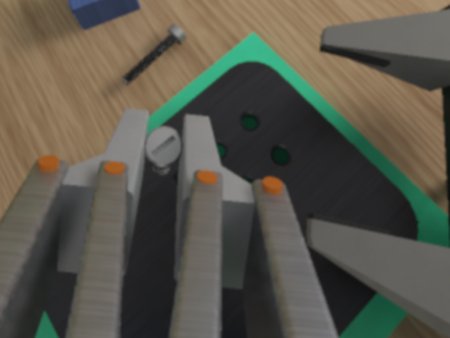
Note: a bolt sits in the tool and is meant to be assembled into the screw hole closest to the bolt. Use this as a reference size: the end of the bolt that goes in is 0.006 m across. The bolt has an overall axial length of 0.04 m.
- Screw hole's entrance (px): x=182, y=180
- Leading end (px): x=161, y=167
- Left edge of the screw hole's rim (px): x=174, y=180
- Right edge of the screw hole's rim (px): x=191, y=179
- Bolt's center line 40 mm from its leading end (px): x=163, y=145
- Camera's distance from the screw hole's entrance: 19.7 cm
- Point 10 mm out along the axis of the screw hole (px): x=180, y=175
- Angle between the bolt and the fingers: 41 degrees
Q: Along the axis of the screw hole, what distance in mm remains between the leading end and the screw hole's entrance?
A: Hard to tell when looking along the axis: probably 11 to 32 mm. A side view would settle it.
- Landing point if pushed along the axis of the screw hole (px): x=168, y=178
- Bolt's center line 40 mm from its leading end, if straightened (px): x=141, y=138
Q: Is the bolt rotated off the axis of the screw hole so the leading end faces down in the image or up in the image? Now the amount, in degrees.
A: Up, 3 degrees
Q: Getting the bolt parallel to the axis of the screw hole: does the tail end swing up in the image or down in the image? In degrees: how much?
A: Up, 3 degrees
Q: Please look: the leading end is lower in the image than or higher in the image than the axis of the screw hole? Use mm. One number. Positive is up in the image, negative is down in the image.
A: 0.8
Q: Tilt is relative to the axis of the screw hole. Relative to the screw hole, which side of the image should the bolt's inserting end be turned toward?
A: Right
